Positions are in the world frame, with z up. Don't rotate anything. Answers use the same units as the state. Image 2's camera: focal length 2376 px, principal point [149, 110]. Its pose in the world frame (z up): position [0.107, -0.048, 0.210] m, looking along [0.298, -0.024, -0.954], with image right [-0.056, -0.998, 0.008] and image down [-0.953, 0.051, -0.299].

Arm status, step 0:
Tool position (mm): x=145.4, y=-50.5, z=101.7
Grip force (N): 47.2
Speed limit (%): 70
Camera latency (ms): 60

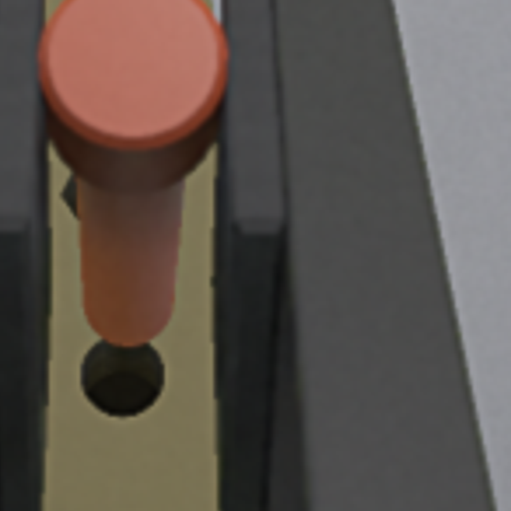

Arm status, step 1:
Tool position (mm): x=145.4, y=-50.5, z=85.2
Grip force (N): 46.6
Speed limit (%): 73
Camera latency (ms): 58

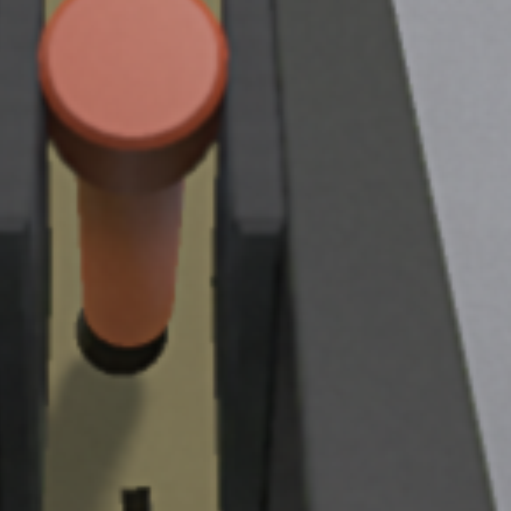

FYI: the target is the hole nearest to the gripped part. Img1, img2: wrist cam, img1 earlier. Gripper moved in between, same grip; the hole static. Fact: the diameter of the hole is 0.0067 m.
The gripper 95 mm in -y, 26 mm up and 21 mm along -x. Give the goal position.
x=124.4, y=-145.5, z=111.2

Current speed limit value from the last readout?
73%

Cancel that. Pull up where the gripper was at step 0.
x=145.4, y=-50.5, z=101.7
